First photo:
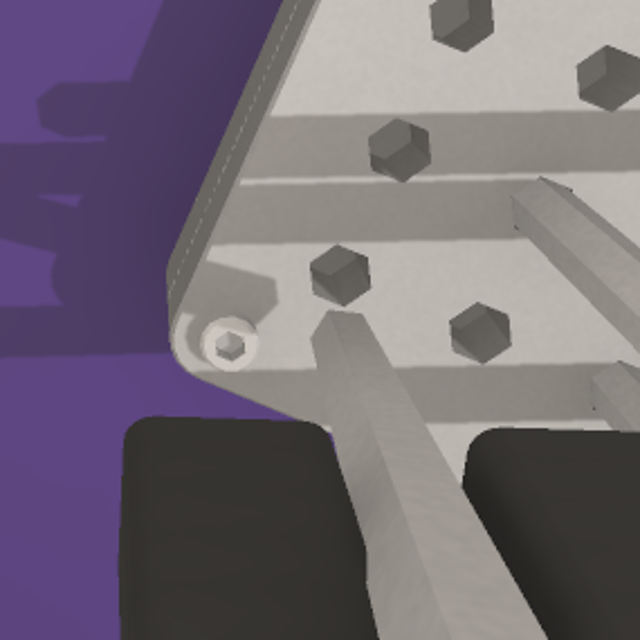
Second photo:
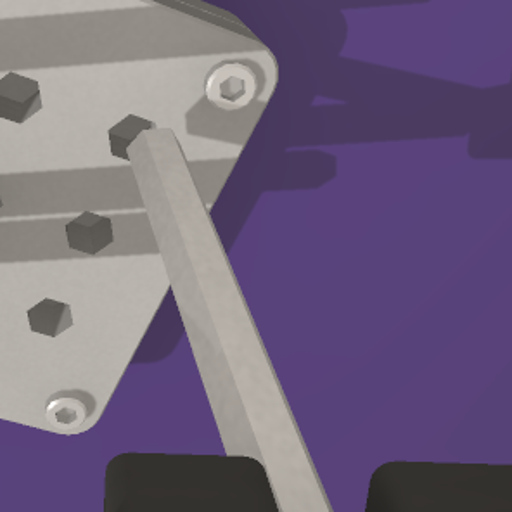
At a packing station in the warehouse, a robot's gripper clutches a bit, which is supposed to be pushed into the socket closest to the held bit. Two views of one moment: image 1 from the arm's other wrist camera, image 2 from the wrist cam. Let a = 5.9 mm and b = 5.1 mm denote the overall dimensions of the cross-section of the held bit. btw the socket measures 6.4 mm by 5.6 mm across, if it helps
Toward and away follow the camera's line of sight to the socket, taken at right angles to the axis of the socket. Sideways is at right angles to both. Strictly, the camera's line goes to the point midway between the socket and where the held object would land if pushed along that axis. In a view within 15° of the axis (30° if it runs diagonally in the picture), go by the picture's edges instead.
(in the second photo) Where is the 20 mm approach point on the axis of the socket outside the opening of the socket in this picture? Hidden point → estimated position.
(160, 235)
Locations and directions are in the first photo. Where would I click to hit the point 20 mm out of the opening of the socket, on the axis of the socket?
(399, 404)
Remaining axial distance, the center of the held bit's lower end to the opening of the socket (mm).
7.0 mm
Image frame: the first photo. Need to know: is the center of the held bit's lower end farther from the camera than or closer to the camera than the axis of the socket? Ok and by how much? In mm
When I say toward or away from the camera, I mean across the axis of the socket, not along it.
farther, 2.0 mm
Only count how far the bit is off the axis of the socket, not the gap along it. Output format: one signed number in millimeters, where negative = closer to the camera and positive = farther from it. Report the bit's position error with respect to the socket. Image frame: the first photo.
2.0
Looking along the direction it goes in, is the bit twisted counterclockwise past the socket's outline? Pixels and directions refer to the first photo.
Yes.
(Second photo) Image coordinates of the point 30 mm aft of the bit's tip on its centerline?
(259, 431)
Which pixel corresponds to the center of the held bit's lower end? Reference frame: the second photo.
(152, 144)
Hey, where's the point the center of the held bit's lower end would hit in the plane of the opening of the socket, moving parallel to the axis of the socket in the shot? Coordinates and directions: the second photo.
(143, 117)
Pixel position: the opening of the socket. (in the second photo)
(133, 139)
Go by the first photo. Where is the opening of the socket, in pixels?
(340, 275)
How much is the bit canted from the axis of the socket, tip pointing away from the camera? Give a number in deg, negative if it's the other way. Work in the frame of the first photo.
20
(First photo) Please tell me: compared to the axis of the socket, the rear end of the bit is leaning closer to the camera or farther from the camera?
closer
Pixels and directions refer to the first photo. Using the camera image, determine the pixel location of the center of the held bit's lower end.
(344, 341)
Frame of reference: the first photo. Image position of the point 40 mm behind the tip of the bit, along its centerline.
(416, 524)
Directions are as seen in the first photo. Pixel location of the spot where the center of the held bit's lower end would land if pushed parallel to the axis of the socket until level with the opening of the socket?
(328, 301)
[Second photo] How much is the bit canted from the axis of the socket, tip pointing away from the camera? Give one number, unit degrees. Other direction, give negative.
-20
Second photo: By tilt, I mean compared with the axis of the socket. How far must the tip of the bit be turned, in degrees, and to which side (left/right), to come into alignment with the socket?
2 degrees, right
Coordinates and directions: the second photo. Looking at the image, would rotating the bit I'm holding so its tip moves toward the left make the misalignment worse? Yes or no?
Yes
